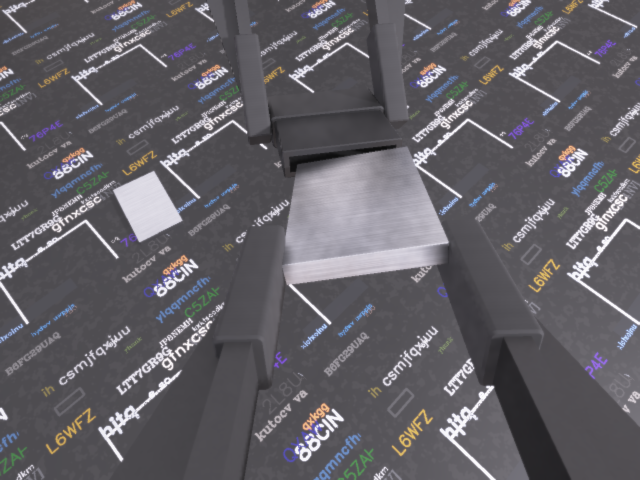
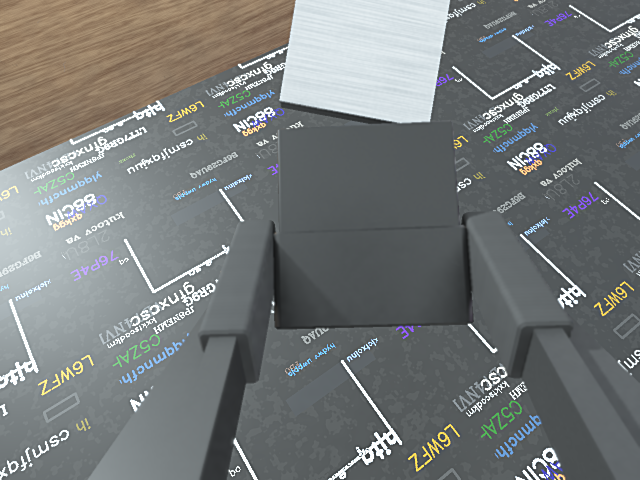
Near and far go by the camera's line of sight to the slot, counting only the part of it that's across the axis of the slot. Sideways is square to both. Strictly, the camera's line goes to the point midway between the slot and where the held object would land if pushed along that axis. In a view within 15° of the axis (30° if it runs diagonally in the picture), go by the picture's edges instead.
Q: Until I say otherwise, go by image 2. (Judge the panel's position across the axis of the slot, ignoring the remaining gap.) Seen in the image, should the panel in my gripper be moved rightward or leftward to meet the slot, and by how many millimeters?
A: Rightward, 2.5 mm

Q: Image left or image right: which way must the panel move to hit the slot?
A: Image right

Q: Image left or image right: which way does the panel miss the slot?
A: Image left

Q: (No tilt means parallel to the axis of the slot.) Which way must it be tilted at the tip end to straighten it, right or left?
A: right

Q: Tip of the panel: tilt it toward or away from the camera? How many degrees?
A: Toward, 7°
